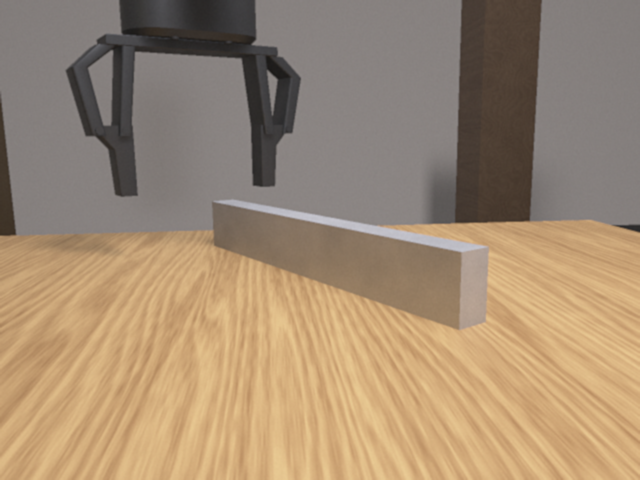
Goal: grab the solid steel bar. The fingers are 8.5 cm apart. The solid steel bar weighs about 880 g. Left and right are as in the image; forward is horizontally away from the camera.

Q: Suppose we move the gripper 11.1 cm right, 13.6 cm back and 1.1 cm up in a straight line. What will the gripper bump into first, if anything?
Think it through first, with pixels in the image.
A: Path of the gripper's tip: (199, 190) to (394, 191)
Height above the table: 4.1 cm to 5.2 cm
Nothing is in the way.
Answer: Nothing
